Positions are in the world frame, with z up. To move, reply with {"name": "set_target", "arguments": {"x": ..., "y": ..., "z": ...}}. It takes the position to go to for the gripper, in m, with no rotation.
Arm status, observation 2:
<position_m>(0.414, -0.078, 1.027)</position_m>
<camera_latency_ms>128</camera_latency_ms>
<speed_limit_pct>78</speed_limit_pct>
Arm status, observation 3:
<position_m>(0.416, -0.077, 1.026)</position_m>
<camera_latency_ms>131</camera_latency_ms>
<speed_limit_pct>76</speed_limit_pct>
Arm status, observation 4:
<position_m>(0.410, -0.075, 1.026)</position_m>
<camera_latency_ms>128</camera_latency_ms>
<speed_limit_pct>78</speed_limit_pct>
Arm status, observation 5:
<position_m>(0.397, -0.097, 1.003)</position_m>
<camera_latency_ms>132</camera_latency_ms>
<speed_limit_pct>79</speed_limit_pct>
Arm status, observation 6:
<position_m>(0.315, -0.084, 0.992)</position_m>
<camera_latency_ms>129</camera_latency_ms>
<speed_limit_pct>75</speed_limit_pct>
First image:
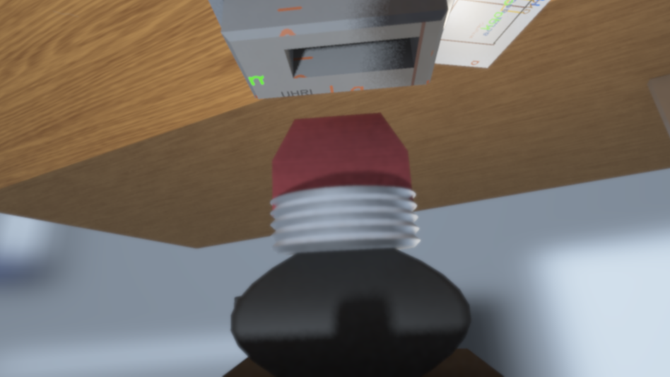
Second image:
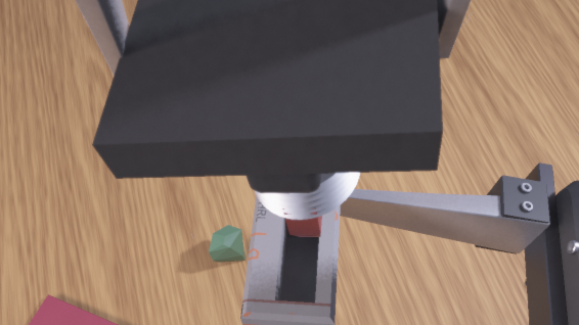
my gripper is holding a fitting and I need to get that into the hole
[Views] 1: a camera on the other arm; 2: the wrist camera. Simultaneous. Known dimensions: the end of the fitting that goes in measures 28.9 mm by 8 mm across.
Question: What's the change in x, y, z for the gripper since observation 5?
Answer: (-0.082, 0.013, -0.011)
